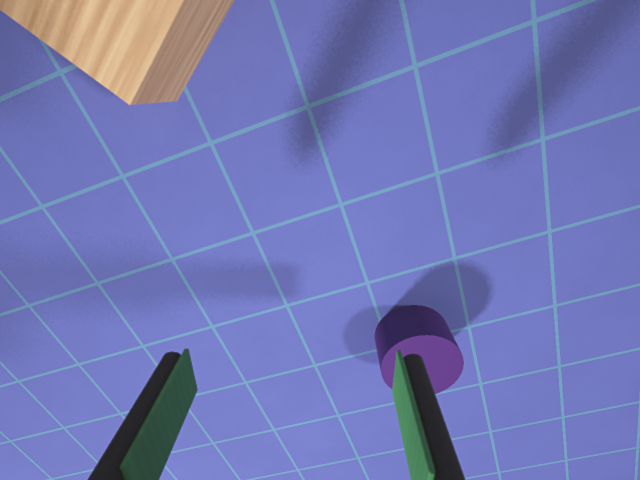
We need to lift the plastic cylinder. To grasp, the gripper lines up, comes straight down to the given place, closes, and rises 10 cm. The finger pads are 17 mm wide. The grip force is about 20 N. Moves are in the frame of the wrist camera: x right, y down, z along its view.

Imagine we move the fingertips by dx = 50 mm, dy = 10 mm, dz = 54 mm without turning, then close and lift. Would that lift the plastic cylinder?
Yes.
